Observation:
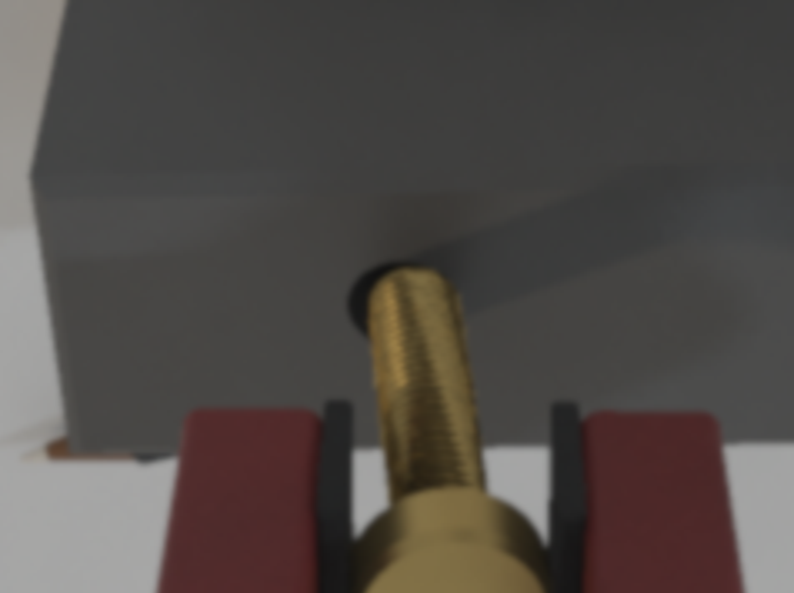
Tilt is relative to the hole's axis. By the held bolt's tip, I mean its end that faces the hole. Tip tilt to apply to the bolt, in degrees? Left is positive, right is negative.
-4°

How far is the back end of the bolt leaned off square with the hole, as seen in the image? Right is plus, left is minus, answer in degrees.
4°

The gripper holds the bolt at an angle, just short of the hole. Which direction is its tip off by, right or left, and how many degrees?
Left, 4 degrees

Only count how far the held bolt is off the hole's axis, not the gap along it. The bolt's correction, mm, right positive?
-1 mm

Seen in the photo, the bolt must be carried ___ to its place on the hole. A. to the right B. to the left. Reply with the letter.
B

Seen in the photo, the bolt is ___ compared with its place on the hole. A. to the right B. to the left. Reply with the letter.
A

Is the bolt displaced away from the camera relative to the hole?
No

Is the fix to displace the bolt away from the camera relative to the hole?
Yes

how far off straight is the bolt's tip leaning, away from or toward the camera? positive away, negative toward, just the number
+6°

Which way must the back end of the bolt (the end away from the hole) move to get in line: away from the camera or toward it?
Away from the camera

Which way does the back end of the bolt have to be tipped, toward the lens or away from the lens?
Away from the lens
